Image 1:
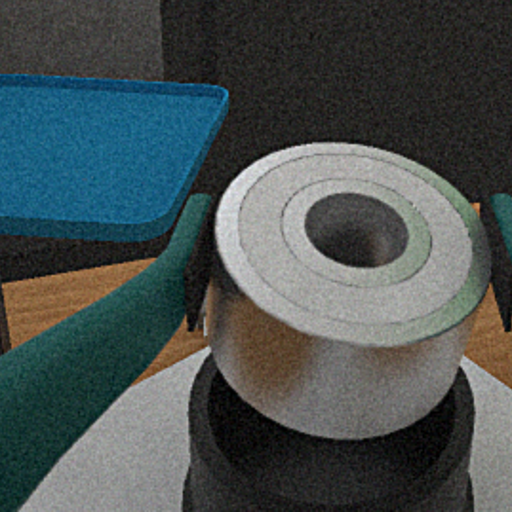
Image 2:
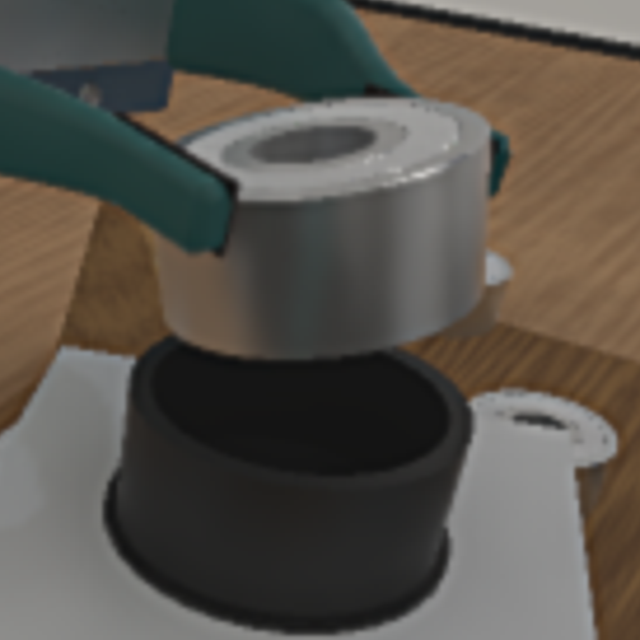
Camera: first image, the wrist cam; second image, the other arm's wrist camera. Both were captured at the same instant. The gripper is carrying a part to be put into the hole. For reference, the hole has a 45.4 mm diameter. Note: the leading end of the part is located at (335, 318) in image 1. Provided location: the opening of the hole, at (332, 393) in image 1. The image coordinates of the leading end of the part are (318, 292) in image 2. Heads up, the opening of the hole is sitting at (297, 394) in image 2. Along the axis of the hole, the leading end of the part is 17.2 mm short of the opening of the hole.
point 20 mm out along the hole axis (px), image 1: (336, 305)
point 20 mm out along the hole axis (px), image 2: (321, 274)
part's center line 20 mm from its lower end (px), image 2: (312, 156)
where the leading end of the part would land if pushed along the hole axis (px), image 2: (297, 395)
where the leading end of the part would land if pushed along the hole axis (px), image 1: (332, 393)
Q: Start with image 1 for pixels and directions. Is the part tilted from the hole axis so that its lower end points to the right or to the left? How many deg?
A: left, 7°
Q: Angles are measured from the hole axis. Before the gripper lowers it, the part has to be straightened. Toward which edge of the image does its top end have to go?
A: Left
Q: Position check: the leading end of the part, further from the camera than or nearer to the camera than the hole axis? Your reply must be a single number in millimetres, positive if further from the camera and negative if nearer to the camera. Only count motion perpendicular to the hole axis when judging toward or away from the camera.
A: 0
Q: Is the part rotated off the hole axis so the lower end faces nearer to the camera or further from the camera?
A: further
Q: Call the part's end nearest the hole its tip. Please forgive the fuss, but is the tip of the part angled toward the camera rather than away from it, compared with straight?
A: No
